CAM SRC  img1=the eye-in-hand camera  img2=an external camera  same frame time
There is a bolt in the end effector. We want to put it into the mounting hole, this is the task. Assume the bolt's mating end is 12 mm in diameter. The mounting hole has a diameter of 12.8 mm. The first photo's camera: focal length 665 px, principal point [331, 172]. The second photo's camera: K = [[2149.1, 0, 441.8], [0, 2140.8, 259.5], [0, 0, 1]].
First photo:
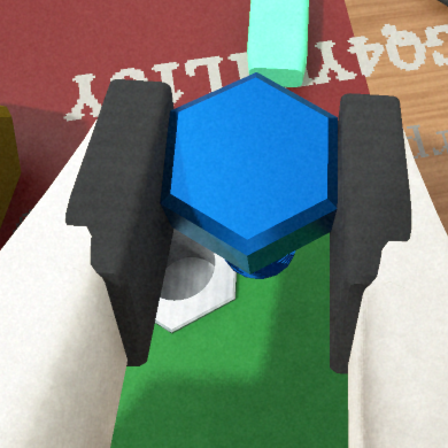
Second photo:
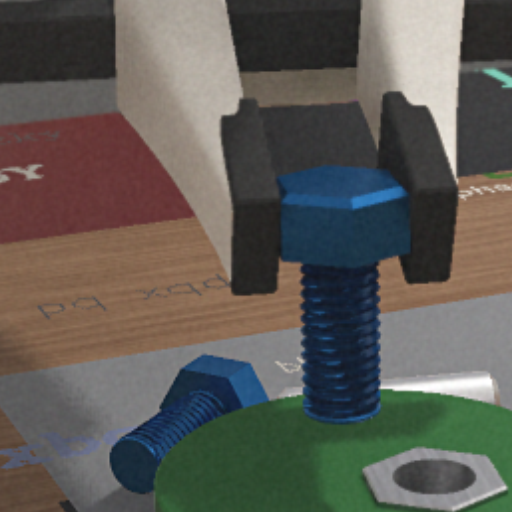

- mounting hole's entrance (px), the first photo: [177, 263]
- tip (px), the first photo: [259, 243]
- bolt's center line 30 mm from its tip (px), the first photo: [253, 173]
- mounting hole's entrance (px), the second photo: [434, 476]
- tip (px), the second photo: [342, 411]
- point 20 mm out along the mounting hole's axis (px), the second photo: [435, 355]
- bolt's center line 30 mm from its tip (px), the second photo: [338, 219]
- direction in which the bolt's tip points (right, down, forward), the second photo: [0.00, 0.95, 0.30]
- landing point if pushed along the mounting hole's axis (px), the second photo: [342, 485]
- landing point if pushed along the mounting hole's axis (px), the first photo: [261, 264]
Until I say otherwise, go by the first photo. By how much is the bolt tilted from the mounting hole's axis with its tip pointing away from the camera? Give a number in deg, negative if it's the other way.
2
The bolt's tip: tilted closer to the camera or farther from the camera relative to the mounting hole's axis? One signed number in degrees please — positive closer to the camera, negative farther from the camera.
-2
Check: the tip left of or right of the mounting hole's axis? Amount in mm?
right, 13.6 mm
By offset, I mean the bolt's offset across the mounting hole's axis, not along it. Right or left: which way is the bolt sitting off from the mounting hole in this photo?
right
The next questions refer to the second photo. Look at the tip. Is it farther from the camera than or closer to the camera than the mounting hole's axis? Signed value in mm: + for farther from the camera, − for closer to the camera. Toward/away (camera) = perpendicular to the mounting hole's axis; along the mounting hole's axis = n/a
-3.2
